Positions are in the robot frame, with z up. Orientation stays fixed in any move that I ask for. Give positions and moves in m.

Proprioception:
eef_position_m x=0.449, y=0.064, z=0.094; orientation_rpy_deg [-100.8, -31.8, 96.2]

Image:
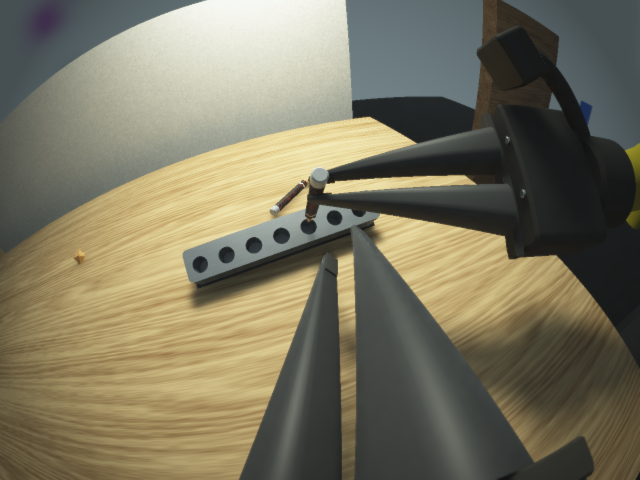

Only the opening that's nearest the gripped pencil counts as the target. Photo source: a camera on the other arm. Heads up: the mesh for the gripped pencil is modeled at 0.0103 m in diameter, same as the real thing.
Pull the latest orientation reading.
[-100.8, -31.8, 96.2]
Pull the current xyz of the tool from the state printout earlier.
x=0.449, y=0.064, z=0.094
